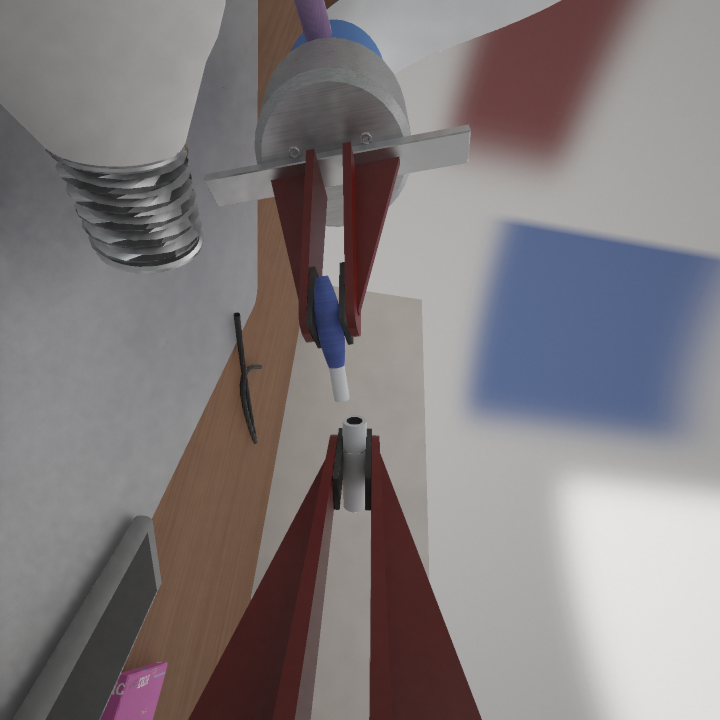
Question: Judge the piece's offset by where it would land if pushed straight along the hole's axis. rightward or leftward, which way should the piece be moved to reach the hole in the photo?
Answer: rightward

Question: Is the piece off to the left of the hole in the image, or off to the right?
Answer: It's off to the left.

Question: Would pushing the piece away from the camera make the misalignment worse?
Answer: Yes

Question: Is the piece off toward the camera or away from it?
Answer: away

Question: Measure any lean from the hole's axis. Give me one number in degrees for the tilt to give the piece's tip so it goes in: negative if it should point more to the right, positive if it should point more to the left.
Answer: +8°

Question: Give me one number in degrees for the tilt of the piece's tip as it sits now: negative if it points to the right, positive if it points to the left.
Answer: -8°

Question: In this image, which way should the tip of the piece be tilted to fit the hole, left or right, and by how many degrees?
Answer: Left, 8 degrees

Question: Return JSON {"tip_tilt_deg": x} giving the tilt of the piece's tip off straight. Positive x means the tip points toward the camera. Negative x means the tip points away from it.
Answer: {"tip_tilt_deg": 5}

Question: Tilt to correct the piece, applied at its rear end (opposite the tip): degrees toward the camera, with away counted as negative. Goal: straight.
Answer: 5°
